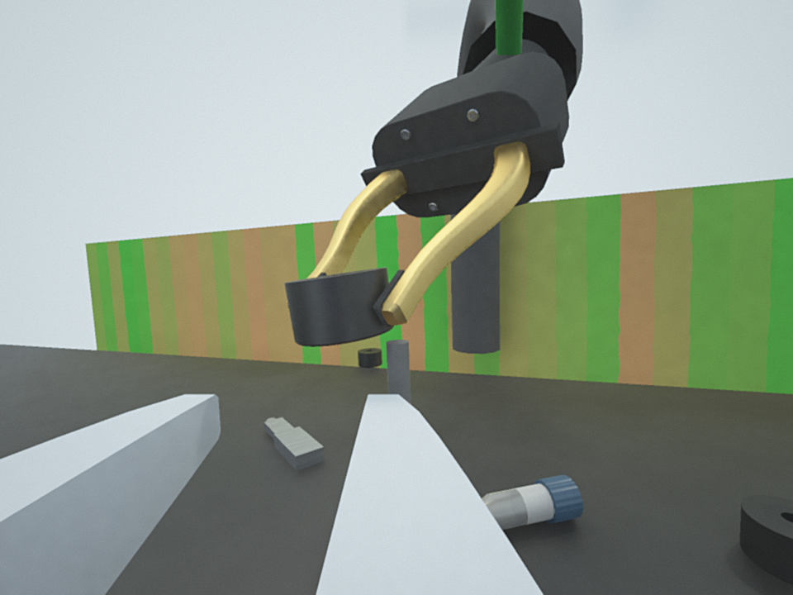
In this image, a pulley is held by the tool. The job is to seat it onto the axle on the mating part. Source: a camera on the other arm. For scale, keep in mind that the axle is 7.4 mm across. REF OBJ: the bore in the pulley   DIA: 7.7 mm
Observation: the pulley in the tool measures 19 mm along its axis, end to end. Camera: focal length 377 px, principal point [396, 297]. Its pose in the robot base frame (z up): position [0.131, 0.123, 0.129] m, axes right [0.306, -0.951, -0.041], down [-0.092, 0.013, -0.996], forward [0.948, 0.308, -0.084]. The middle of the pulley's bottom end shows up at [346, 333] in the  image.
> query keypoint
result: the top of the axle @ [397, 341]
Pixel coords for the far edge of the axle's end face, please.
[396, 339]

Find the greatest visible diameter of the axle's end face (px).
23 px

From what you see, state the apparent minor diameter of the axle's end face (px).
5 px

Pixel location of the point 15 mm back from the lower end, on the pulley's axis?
[338, 287]

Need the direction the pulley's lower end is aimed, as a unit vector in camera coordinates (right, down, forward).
[0.15, 0.98, 0.10]

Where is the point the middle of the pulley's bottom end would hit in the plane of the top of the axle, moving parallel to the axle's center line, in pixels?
[346, 344]

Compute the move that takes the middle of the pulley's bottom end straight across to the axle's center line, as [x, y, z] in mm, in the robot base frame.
[5.7, -15.3, 0.0]

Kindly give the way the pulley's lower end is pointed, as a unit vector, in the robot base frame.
[0.05, -0.09, -0.99]

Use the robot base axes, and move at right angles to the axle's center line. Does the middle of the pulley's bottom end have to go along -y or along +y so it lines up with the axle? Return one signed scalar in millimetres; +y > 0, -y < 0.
-15.3

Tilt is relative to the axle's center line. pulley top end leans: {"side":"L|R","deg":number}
{"side":"L","deg":6}

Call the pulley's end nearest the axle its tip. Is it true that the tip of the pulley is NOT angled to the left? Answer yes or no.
yes

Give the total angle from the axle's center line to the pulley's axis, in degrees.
6°
